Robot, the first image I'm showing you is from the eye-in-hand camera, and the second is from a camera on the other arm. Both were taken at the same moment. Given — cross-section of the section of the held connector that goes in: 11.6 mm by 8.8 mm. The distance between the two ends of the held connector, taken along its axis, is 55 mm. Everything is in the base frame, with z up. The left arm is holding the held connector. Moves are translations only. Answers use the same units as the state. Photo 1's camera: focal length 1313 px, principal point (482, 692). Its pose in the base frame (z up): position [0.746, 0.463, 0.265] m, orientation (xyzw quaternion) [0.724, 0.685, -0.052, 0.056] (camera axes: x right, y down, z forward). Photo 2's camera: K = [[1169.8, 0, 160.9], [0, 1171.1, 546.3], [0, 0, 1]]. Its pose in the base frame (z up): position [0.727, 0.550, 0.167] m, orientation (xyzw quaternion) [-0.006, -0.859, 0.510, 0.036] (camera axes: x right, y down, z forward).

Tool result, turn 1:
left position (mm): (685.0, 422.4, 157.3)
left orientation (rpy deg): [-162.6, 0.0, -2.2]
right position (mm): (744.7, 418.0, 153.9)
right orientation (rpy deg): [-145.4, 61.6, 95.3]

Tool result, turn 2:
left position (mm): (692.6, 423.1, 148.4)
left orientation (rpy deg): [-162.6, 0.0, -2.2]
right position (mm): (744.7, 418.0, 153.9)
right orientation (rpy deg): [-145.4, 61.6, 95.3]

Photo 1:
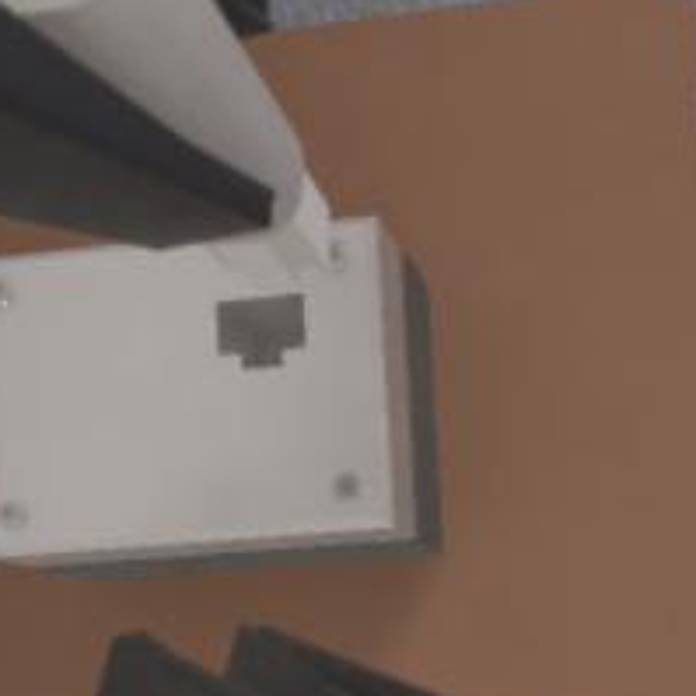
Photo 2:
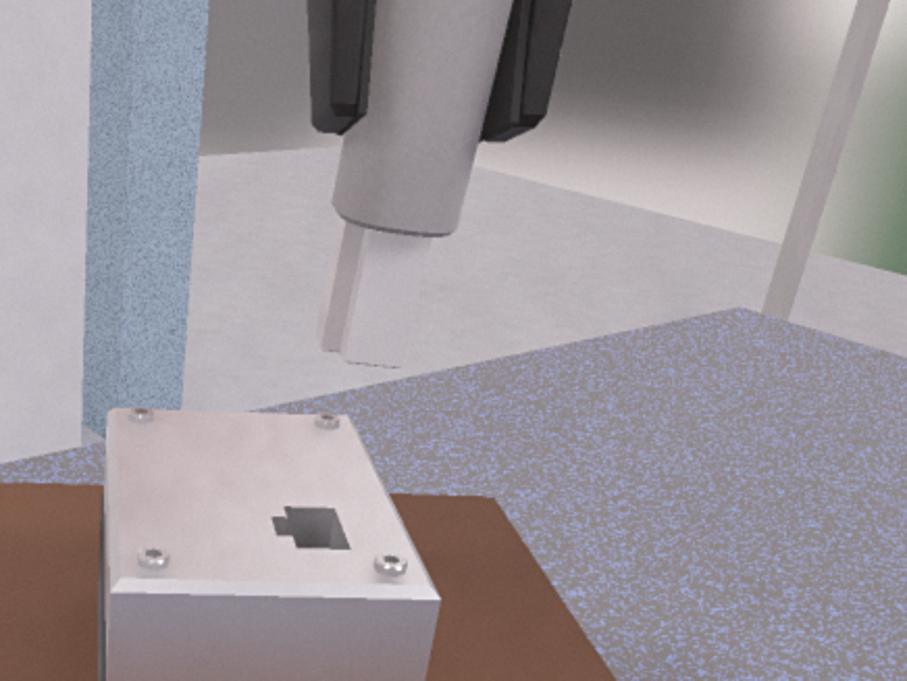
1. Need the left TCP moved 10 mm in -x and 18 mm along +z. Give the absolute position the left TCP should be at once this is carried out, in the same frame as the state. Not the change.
(682.6, 423.1, 166.4)
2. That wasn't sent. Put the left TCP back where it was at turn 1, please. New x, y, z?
(685.0, 422.4, 157.3)
